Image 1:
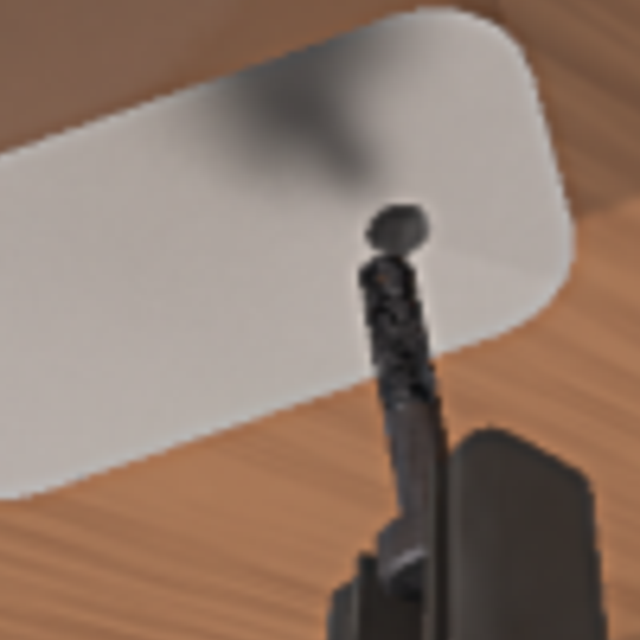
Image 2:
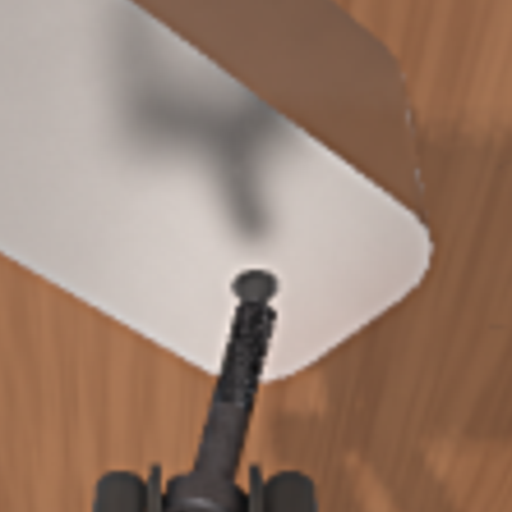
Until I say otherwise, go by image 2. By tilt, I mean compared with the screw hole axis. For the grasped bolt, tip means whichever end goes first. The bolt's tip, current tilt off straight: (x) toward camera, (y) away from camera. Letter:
x
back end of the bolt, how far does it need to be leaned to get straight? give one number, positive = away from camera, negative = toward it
-5.4°
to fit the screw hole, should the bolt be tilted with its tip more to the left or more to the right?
left
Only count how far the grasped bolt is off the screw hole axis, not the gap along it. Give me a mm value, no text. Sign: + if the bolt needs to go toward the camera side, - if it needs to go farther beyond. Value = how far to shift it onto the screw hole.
-2.9
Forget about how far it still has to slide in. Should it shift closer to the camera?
No
